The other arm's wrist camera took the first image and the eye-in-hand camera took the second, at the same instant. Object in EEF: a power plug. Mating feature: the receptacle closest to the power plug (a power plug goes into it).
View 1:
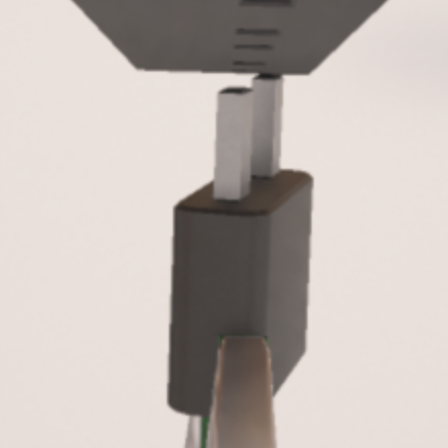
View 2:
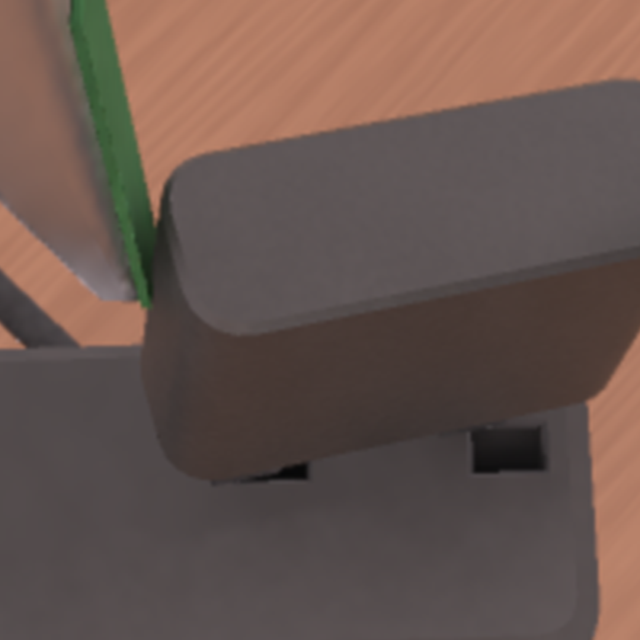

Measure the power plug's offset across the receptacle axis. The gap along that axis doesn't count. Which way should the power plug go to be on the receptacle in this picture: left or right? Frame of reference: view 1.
left
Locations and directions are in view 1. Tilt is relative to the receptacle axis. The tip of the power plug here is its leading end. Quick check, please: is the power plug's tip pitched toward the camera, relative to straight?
Yes
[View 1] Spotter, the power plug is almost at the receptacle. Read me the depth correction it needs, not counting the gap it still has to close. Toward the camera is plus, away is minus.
-3.3 mm
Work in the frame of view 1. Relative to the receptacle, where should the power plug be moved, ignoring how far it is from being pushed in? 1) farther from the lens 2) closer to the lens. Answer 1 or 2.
1
